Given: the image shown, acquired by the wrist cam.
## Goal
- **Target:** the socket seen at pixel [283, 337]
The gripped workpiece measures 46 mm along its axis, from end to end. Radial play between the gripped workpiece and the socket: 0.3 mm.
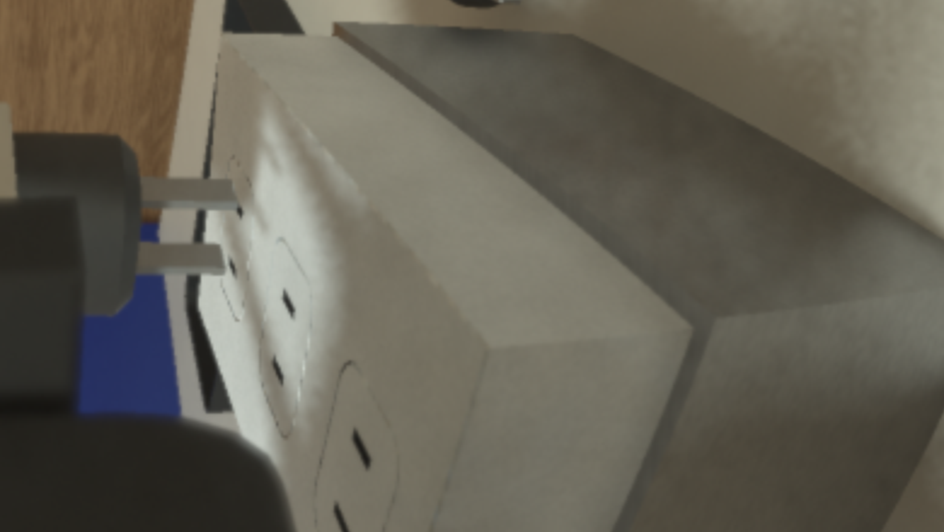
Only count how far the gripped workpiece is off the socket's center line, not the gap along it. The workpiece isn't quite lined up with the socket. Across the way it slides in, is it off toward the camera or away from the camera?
toward

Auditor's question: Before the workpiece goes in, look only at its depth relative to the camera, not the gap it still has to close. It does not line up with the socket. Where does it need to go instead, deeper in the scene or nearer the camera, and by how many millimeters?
Deeper in the scene, 2.3 mm

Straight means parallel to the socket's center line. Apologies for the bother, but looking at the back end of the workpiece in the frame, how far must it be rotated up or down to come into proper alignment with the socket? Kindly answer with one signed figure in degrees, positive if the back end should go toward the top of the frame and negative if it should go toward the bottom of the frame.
-2°

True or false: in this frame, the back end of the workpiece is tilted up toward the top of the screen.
True

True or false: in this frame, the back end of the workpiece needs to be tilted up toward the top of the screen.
False

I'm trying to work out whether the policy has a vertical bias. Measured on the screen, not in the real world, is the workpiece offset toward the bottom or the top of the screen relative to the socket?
Top

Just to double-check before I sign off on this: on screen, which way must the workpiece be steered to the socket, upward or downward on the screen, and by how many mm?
Downward, 17.8 mm

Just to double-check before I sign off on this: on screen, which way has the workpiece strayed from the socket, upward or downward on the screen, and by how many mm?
Upward, 17.8 mm
